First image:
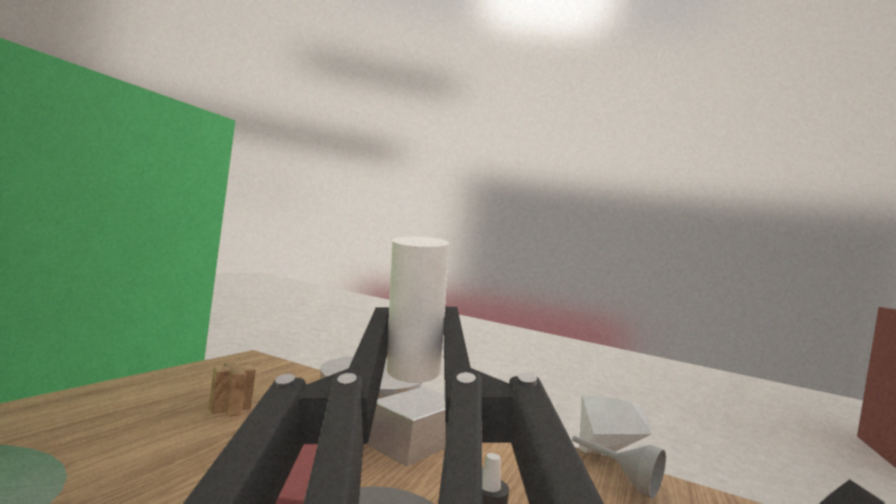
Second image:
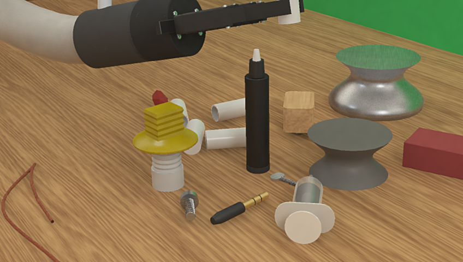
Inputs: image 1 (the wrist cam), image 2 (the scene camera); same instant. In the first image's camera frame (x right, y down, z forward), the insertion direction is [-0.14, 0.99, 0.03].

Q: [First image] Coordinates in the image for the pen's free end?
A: (493, 456)
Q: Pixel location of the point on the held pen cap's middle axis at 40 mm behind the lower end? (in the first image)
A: (419, 257)
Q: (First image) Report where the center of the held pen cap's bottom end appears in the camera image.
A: (413, 370)
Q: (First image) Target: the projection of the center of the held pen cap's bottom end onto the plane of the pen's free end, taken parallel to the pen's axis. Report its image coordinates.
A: (406, 423)
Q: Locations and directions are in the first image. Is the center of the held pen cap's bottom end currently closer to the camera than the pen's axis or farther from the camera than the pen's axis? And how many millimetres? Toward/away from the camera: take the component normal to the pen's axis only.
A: Farther, 14.1 mm
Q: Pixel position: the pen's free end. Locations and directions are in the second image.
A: (256, 49)
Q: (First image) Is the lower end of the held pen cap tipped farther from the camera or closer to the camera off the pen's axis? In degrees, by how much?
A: Farther, 9°
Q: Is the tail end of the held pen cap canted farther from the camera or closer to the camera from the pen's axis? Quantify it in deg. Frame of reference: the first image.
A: Closer, 9°
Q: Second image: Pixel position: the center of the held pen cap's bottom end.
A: (289, 22)
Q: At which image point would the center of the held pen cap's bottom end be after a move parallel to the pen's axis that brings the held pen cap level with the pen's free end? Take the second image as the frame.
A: (289, 43)
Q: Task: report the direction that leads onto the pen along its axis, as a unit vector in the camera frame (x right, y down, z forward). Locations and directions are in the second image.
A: [0.03, 0.92, 0.39]
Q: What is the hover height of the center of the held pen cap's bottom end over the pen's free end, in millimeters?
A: 18.6 mm
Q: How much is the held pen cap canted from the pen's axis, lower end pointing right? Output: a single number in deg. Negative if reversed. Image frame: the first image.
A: 4
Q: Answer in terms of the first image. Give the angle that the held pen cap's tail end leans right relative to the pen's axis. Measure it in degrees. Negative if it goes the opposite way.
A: -4
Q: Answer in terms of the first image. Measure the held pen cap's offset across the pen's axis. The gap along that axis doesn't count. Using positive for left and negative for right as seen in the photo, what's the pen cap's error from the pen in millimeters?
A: +29.9 mm
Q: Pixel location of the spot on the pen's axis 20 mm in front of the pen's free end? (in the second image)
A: (256, 26)
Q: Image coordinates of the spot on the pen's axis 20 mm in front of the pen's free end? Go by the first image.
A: (502, 393)
